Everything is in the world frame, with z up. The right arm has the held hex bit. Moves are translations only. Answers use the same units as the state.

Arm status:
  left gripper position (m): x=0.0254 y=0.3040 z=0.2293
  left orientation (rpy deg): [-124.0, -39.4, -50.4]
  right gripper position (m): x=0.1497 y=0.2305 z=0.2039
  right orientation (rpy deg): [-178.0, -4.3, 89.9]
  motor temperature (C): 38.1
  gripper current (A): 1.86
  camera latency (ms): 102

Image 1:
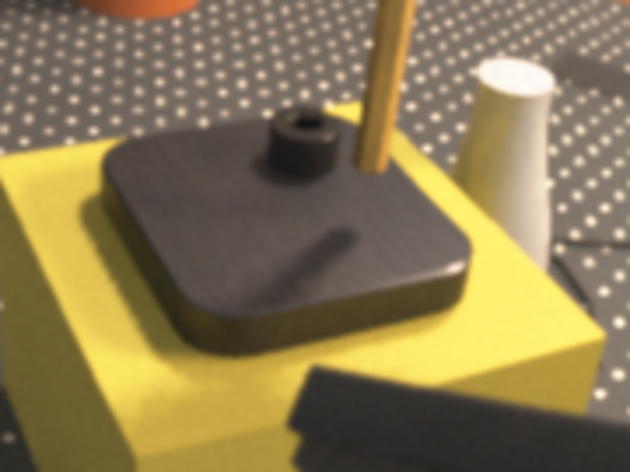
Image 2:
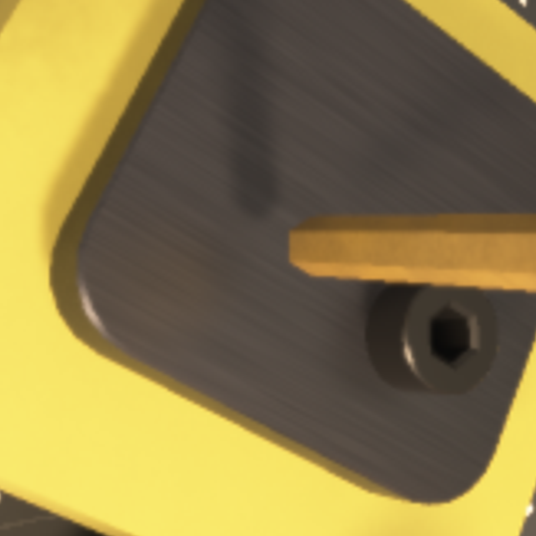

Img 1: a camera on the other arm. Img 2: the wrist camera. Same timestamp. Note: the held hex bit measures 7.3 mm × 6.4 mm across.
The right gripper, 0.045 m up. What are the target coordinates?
x=0.1497 y=0.2305 z=0.2489
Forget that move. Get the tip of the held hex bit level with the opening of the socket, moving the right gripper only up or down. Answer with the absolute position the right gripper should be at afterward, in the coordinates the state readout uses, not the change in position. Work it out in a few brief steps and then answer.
Now at x=0.1497 y=0.2305 z=0.2039
Move by x=0.0000 y=0.0000 z=-0.0033
x: 0.1497 + 0.0000 = 0.1497
y: 0.2305 + 0.0000 = 0.2305
z: 0.2039 - 0.0033 = 0.2006
=> x=0.1497 y=0.2305 z=0.2006
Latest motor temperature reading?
38.1 C
